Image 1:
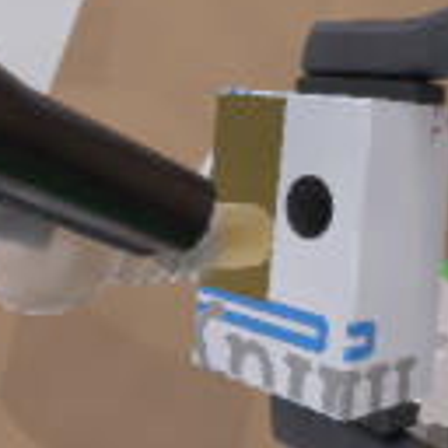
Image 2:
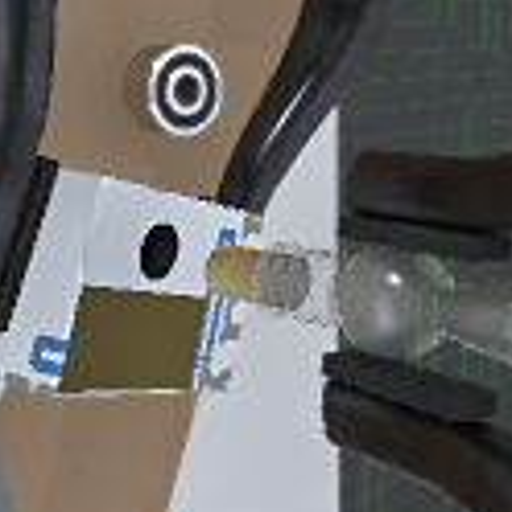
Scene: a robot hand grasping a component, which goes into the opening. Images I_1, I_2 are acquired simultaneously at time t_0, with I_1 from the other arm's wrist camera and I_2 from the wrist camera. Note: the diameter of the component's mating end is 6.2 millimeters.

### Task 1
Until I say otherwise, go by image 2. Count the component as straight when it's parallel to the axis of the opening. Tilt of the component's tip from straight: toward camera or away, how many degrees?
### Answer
Away, 3°
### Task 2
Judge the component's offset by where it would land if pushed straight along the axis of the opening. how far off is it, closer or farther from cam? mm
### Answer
farther, 2.9 mm
